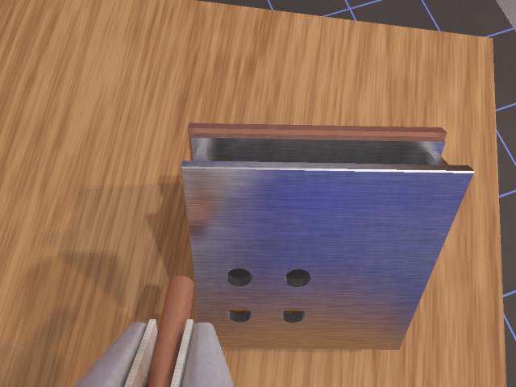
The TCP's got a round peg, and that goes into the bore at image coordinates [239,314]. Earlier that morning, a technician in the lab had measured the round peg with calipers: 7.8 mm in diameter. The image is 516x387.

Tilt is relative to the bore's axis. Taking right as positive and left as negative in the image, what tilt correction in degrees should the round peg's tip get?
2.1°
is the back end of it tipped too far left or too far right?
right
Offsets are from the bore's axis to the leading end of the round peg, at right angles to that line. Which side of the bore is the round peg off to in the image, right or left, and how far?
Left, 21 mm
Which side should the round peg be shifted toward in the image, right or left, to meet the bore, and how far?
Right, 21 mm
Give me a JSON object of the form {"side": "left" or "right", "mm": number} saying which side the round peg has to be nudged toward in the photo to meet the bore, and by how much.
{"side": "right", "mm": 21}
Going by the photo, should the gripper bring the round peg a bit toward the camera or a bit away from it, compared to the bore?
A bit away from the camera, 30 mm.
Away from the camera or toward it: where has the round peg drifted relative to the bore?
Toward it
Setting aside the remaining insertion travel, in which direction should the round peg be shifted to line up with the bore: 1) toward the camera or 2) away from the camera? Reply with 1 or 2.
2
